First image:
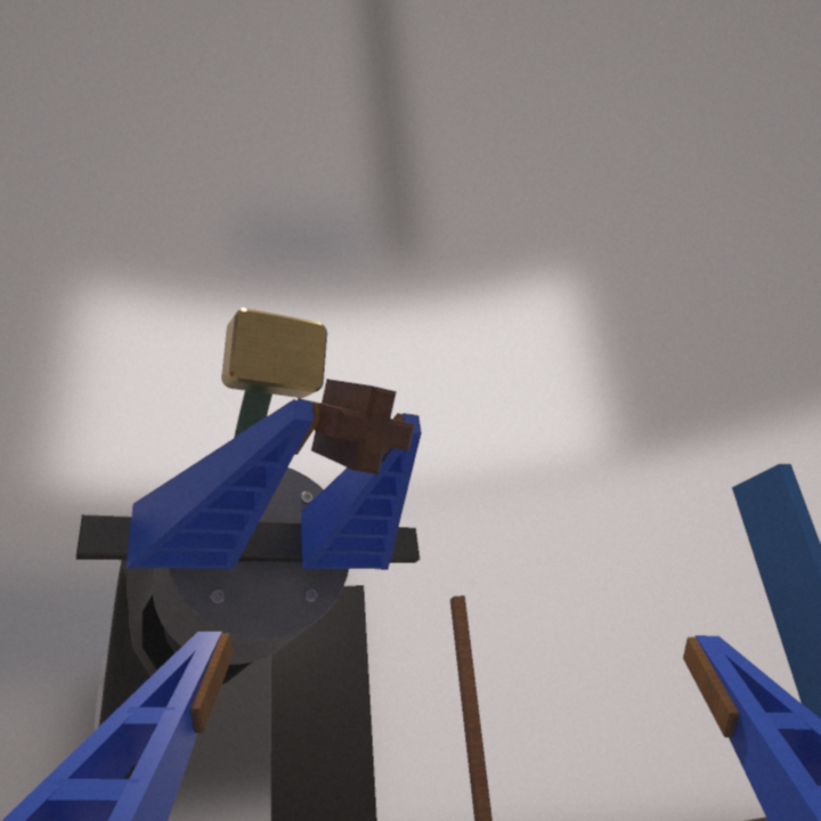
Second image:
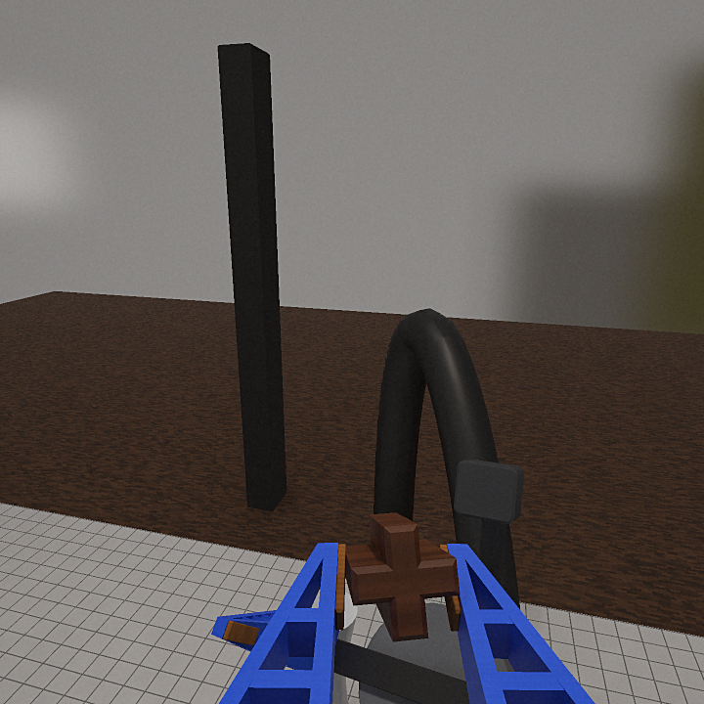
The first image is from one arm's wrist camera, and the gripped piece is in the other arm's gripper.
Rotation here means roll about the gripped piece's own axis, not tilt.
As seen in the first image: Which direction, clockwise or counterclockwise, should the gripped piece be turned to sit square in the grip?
counterclockwise
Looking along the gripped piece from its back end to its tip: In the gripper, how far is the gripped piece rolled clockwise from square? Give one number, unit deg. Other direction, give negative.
-5
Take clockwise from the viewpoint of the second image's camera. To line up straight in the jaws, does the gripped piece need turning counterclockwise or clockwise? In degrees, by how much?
clockwise, 5 degrees
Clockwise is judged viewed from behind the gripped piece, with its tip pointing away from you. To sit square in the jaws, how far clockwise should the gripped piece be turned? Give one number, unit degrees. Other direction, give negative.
+5
